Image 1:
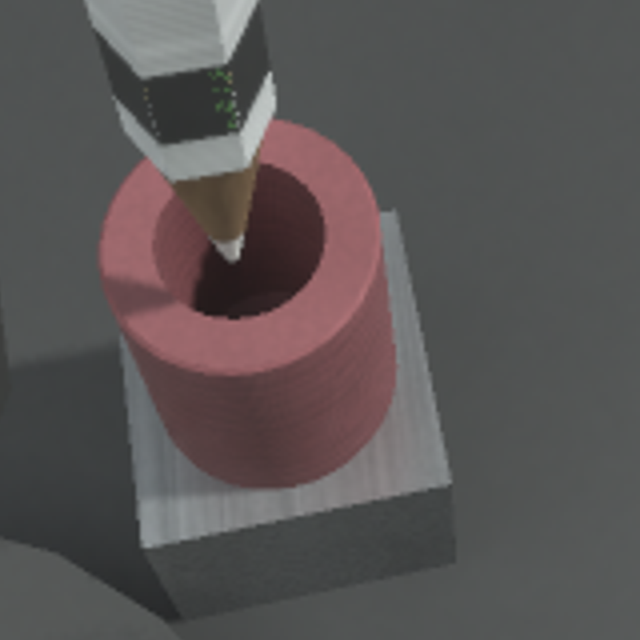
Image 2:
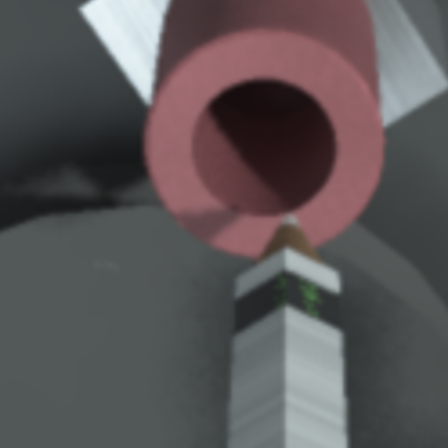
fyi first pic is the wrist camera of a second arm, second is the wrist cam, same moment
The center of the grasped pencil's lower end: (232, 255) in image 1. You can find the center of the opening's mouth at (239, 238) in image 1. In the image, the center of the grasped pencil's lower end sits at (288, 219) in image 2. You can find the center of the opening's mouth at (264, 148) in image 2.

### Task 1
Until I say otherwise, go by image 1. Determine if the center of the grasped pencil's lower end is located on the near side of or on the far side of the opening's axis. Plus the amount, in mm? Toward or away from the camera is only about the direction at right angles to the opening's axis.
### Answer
4.5 mm to the near side
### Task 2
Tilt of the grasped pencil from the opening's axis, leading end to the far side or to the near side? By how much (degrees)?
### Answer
1.5° to the near side
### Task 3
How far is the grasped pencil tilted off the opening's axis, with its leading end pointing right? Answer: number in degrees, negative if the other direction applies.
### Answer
-1.4
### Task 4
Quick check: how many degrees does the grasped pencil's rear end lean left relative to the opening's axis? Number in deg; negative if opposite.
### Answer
-1.4
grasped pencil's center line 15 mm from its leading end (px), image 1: (208, 152)
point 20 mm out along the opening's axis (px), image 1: (204, 111)
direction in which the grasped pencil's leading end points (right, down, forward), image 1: [-0.01, 0.57, 0.82]
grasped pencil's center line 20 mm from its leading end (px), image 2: (288, 306)
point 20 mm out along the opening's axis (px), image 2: (261, 236)
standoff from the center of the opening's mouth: 6.8 mm
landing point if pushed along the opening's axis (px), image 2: (289, 190)
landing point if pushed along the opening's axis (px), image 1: (243, 293)
